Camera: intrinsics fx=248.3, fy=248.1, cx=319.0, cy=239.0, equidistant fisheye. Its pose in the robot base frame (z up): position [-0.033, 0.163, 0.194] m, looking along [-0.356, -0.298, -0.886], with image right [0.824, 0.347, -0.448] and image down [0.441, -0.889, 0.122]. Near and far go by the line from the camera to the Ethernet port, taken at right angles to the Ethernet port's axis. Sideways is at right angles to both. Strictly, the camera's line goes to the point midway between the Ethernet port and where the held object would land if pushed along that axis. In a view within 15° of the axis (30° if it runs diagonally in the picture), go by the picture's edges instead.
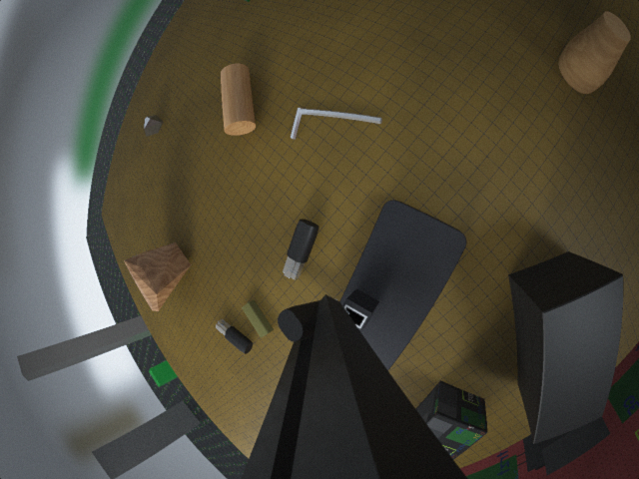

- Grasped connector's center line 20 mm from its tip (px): (320, 316)
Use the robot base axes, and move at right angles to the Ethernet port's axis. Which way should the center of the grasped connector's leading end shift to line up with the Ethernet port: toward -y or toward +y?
-y
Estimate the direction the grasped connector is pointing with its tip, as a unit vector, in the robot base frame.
[0.20, -0.11, -0.97]
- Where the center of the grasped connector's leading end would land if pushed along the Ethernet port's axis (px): (341, 308)
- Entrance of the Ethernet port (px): (353, 316)
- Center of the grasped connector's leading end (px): (339, 309)
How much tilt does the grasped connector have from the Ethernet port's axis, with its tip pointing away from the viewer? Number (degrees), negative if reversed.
4
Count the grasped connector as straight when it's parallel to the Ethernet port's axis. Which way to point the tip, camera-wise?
Toward the camera.
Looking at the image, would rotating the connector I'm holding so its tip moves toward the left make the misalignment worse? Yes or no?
No
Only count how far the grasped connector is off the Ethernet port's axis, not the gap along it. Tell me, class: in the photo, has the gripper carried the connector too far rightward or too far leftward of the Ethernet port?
It has carried it too far leftward.
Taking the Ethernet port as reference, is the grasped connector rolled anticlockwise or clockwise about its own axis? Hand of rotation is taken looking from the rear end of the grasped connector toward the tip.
Clockwise
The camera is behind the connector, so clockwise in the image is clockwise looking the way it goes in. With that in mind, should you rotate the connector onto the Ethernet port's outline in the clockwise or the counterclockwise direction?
Rotate it in the counterclockwise direction.
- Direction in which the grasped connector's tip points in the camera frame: [0.56, 0.07, 0.82]
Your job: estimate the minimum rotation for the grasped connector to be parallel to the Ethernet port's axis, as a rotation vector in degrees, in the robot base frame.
[7, 12, 0]
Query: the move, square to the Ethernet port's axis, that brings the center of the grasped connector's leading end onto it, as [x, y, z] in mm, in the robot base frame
[8.5, -1.0, 0.0]
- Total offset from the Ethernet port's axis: 8.6 mm
